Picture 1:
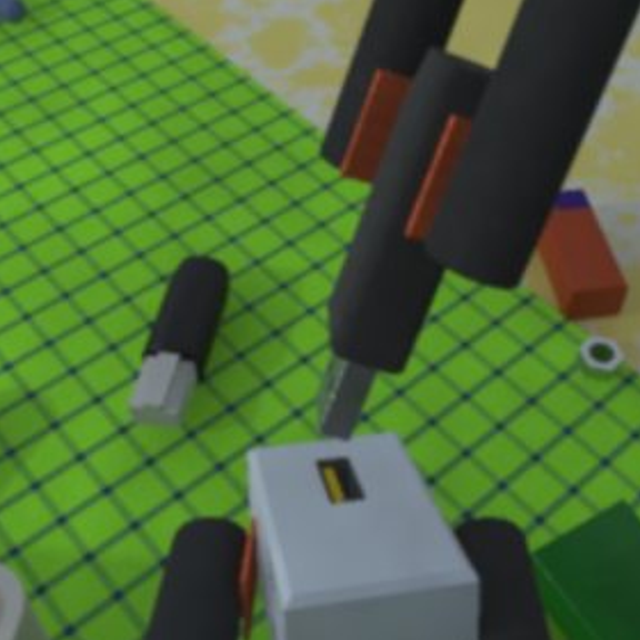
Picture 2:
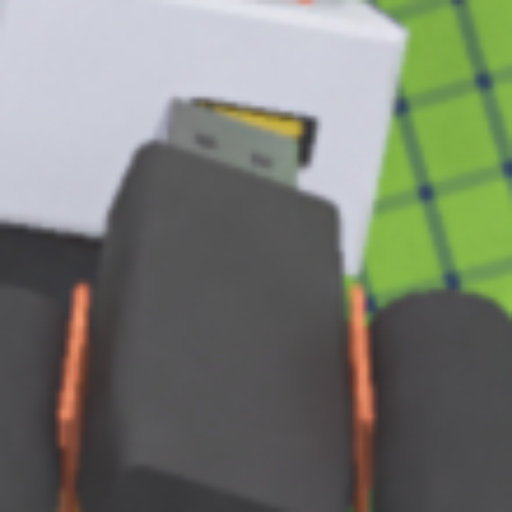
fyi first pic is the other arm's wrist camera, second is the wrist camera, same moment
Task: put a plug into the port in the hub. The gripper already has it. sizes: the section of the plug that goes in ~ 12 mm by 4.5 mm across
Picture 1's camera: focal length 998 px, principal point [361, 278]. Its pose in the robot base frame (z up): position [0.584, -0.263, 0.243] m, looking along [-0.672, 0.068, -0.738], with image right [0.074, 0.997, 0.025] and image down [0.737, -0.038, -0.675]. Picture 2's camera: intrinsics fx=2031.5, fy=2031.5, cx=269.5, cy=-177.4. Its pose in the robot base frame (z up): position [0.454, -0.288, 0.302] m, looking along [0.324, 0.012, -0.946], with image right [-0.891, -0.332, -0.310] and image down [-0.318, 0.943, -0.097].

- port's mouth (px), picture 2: [250, 133]
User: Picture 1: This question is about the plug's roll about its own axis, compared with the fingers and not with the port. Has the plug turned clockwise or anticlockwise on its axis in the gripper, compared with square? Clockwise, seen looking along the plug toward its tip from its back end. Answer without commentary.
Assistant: clockwise
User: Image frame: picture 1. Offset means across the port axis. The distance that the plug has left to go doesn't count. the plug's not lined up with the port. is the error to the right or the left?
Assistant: to the left
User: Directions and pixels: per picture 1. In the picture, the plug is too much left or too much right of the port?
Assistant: Too much left
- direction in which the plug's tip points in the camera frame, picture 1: [-0.34, 0.89, 0.30]
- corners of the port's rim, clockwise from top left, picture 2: [190, 95], [320, 117], [309, 170], [179, 149]
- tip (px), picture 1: [332, 417]
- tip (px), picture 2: [225, 136]
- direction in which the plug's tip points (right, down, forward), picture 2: [-0.01, -0.39, 0.92]
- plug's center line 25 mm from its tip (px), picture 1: [397, 251]
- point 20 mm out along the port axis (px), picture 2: [285, 184]
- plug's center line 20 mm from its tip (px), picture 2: [221, 271]
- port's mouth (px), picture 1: [339, 479]
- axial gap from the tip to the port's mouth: 12 mm
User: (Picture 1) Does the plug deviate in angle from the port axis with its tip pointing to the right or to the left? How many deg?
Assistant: 20.8 degrees left
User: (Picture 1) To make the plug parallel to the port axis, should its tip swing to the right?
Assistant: yes
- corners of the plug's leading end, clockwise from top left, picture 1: [315, 392], [345, 401], [349, 443], [317, 434]
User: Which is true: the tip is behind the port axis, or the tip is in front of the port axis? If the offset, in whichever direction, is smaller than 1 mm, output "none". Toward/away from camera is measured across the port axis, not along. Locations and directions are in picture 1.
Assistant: in front
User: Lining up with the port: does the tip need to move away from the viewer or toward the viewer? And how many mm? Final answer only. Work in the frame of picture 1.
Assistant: 5 mm away
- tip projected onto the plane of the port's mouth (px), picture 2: [207, 107]
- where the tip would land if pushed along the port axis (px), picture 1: [334, 496]
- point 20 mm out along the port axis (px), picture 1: [336, 351]
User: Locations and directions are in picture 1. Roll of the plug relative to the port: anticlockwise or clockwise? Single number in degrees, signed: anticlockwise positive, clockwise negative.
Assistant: -9.3
